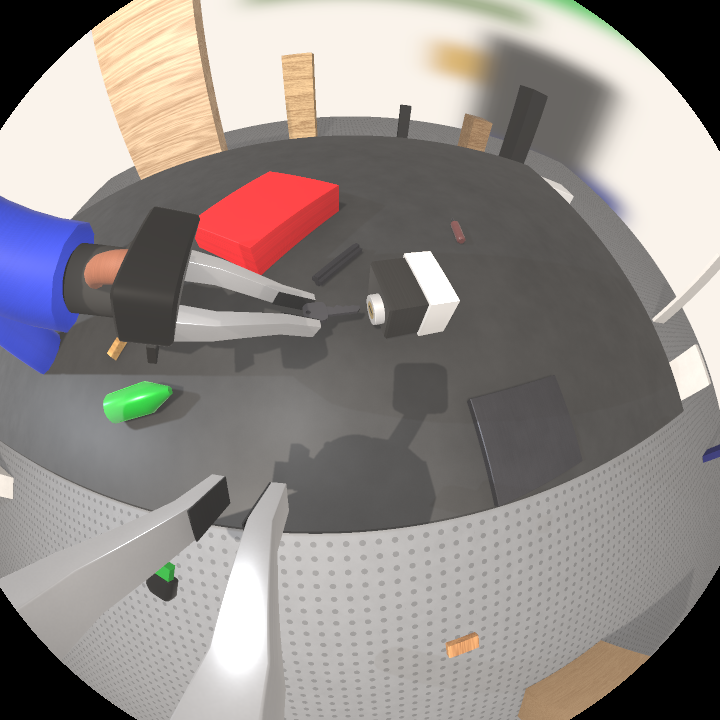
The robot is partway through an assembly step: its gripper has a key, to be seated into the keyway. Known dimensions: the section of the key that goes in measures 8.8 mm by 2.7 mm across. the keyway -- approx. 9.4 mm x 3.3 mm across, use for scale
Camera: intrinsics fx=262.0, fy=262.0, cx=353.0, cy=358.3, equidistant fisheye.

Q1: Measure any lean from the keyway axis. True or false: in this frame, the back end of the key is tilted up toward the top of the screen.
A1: True

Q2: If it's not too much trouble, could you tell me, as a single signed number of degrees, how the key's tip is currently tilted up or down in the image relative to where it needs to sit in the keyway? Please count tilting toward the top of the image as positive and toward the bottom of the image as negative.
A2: -4°

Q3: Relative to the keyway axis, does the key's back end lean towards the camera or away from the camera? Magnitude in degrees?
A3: 6 degrees towards

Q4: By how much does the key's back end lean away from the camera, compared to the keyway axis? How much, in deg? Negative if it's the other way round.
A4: -6

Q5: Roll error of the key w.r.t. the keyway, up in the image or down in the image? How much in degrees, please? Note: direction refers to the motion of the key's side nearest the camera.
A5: Unclear from this view: probably between 26 degrees up and 18 degrees down. I'd look again from closer, or from another side.

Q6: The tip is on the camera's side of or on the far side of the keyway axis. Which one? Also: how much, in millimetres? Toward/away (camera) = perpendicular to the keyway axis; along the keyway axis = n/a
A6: Can't tell exactly from this view: probably between 4.0 mm to the camera's side and 11.0 mm to the far side. I'd look again from closer, or from another side.

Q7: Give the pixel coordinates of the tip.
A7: (359, 307)

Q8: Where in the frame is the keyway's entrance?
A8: (370, 310)

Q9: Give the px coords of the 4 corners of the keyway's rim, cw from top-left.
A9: (369, 304), (372, 313), (372, 316), (369, 307)

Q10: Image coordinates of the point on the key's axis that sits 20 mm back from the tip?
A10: (335, 310)

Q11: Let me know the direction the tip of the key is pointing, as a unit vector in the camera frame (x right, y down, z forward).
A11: [0.96, -0.16, 0.24]

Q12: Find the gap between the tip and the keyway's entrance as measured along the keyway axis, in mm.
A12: 8.0

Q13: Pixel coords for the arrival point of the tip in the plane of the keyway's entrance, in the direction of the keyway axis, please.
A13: (369, 305)
